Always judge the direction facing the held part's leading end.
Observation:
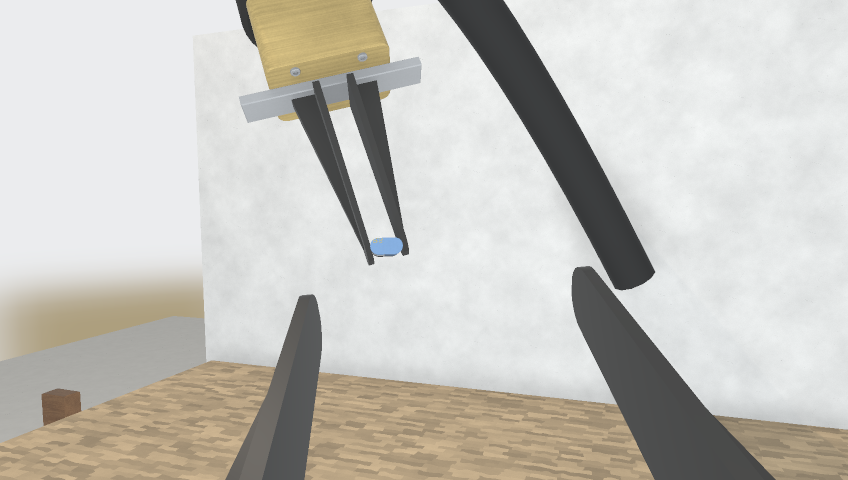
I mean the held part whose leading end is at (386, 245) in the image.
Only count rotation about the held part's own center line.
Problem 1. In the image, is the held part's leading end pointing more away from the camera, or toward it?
toward

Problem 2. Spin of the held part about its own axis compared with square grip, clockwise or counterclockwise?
clockwise

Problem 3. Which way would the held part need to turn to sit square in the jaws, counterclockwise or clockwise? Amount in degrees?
counterclockwise, 14°
